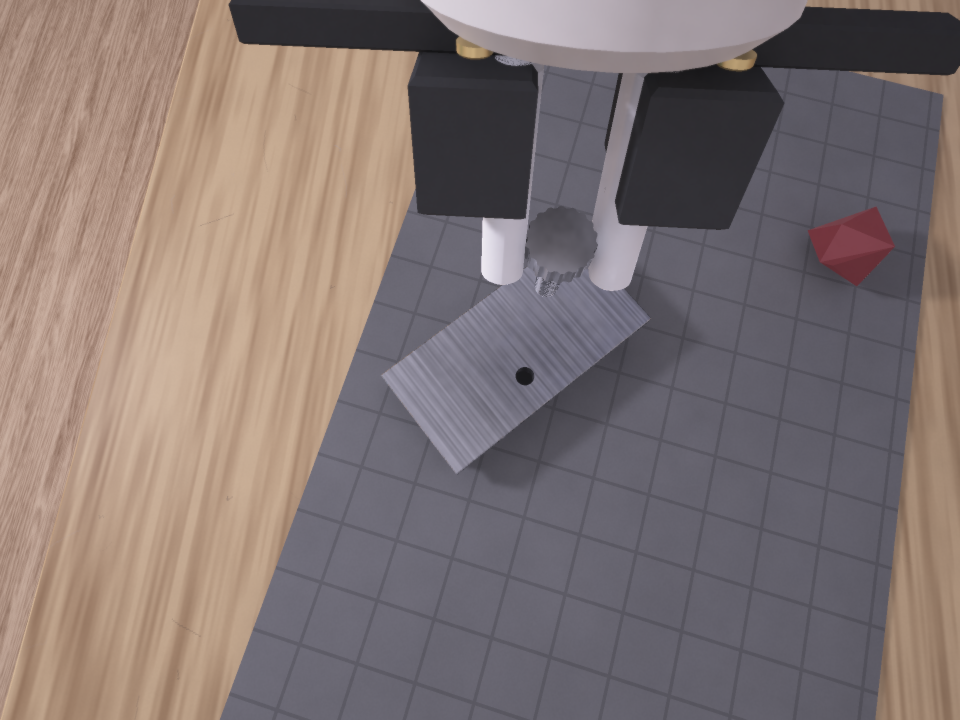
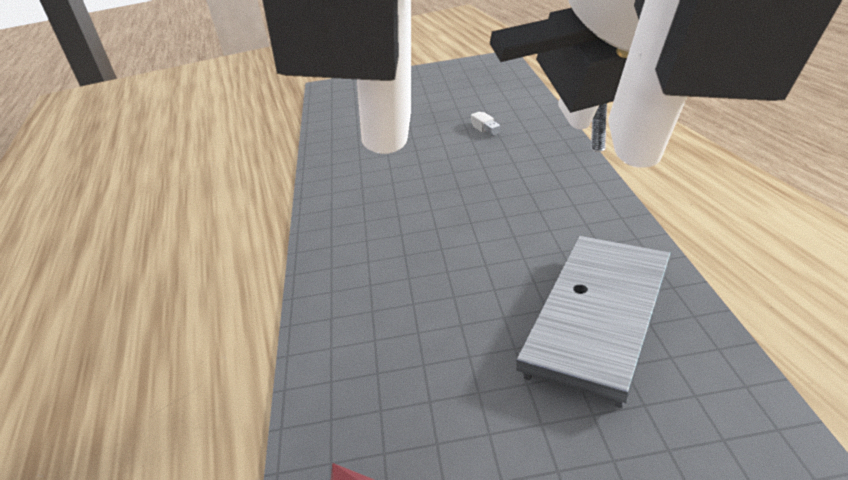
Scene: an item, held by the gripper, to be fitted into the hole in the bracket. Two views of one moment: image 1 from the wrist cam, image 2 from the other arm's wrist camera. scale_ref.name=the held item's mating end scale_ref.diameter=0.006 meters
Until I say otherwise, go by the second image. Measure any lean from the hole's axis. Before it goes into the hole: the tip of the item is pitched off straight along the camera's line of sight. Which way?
Toward the lens

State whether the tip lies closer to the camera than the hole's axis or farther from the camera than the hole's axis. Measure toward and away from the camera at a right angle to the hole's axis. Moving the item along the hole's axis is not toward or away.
Closer

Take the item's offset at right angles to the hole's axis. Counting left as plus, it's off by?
-5 mm

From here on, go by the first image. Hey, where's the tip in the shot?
(546, 286)

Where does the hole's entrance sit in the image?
(524, 376)

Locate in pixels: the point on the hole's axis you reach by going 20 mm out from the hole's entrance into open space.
(529, 364)

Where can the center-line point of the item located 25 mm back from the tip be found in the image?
(559, 247)

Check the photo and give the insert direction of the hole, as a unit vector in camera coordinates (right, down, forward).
[-0.01, 0.24, 0.97]

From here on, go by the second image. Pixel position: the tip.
(598, 148)

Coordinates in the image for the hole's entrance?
(580, 289)

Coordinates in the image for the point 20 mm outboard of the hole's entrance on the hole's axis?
(581, 257)

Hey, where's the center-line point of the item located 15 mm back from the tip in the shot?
(599, 114)

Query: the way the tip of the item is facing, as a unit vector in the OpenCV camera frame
[0.12, 0.84, 0.53]

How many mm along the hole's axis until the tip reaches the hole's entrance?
81 mm

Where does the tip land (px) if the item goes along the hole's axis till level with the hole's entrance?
(589, 294)

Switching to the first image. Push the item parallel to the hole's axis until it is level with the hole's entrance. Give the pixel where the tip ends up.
(520, 362)

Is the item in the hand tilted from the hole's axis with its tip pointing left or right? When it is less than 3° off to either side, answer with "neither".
neither
